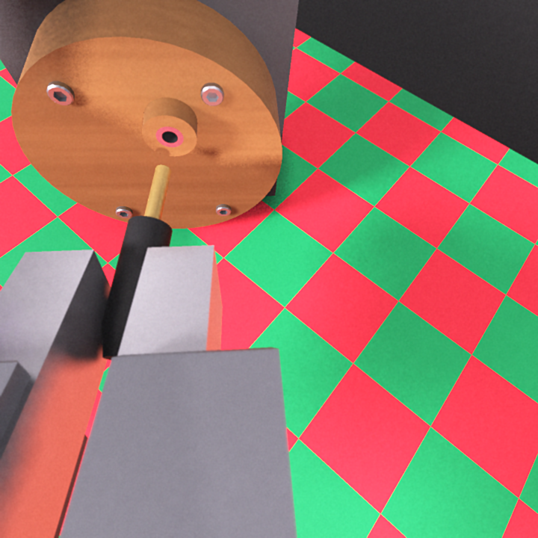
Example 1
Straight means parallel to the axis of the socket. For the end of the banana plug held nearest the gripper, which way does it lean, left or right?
left
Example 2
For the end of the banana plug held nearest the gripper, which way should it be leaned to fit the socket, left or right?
right
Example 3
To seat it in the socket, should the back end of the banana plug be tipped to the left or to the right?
right
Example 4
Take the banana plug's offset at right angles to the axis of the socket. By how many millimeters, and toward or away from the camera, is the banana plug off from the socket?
0.7 mm away from the camera.
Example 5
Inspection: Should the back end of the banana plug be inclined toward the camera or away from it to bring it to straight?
The back end should be inclined 4° toward the camera.
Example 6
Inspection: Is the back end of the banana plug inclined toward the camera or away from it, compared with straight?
The back end is inclined 4° away from the camera.
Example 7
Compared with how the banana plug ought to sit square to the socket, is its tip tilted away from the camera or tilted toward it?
Toward it
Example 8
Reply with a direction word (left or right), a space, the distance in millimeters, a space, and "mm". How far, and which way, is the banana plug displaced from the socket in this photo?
left 0.9 mm
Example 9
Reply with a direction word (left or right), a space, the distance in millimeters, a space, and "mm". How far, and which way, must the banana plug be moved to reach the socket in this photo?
right 0.9 mm
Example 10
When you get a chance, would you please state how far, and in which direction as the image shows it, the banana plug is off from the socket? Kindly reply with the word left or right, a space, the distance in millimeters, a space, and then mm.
left 0.9 mm
